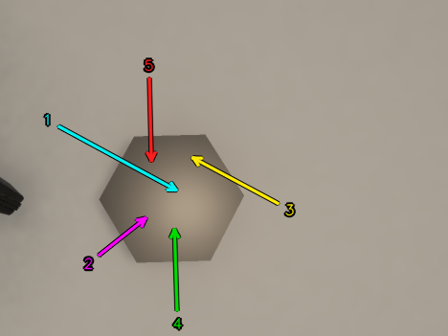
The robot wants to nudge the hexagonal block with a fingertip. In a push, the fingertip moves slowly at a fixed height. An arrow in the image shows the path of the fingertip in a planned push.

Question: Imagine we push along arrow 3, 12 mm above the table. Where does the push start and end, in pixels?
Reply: From (277, 203) to (193, 157)

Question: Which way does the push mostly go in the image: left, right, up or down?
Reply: left

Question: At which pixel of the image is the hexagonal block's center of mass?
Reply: (170, 198)

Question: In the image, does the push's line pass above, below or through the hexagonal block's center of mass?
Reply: Above it

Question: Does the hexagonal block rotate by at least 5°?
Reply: Yes
